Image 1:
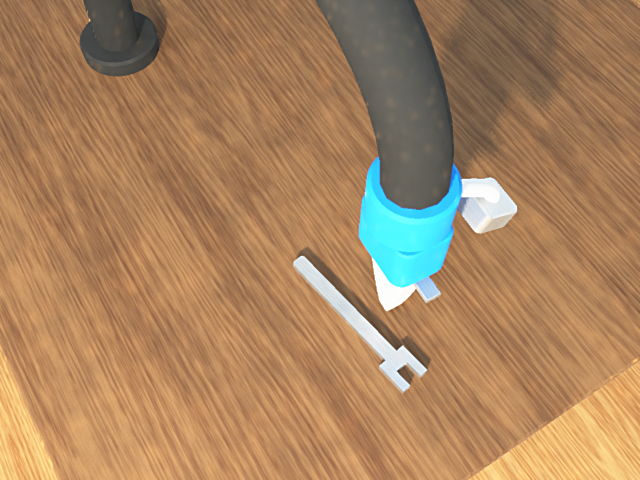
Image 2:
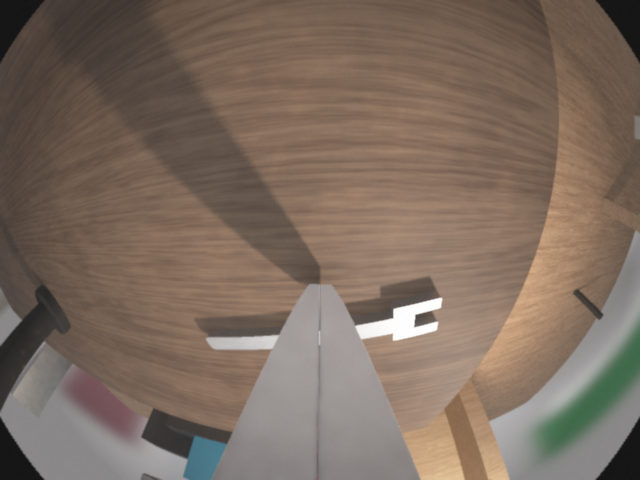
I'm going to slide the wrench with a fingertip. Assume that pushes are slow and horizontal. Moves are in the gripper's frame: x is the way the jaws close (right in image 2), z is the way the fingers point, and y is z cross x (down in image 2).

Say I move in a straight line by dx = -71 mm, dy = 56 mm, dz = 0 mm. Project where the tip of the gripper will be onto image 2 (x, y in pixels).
(225, 343)

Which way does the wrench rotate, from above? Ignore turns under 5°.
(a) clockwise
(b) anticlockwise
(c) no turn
b
